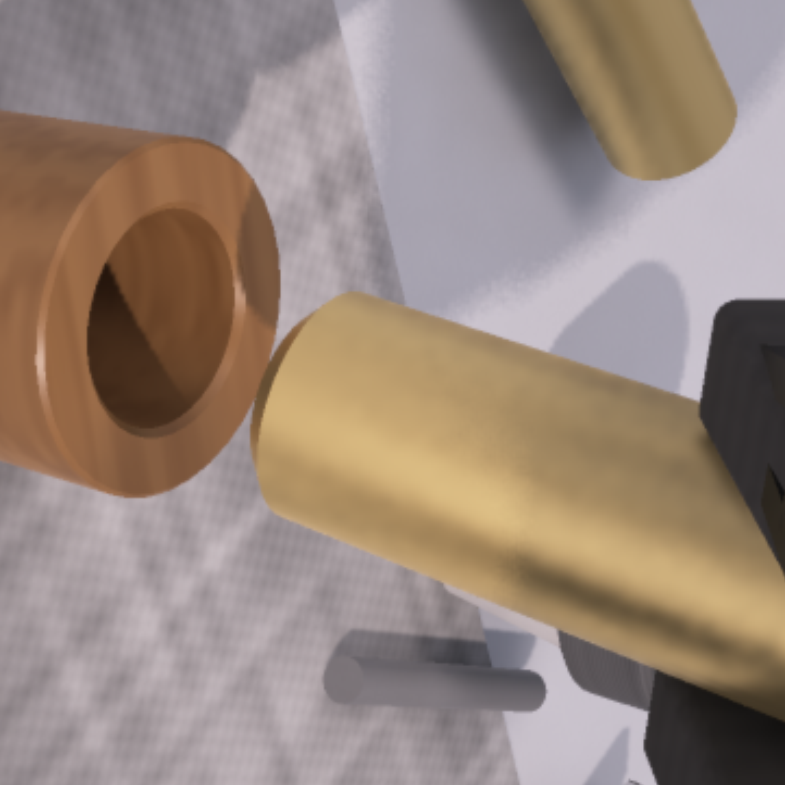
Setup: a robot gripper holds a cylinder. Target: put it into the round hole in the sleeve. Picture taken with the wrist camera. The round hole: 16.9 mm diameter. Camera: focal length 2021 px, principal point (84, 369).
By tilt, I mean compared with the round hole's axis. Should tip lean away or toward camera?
away

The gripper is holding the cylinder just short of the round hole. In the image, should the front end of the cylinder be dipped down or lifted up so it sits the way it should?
down

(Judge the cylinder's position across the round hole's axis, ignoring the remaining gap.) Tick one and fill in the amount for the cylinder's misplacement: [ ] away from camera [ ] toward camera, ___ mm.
Toward camera, 2 mm

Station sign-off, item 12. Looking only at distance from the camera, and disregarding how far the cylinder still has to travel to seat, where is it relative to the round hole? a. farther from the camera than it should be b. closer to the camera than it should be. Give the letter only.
b

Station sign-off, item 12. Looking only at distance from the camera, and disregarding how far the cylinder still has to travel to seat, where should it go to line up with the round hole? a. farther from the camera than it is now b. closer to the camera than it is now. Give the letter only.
a

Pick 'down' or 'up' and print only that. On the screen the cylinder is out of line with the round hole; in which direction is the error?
down
